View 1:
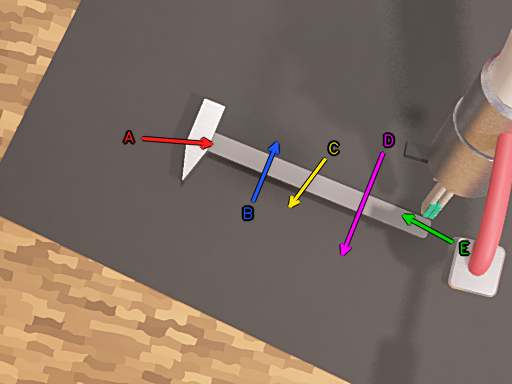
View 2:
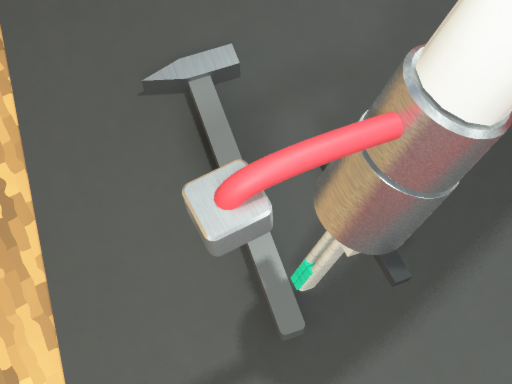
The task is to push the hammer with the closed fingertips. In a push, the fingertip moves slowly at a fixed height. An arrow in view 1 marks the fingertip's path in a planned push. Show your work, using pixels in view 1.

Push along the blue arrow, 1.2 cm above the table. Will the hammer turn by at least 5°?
Center of mass: (220, 143)
Path: (253, 200) to (276, 143)
Looking along the push, its line passes 5.4 cm right of the center of mass.
Pushing on the right turns it counterclockwise.
Answer: Yes
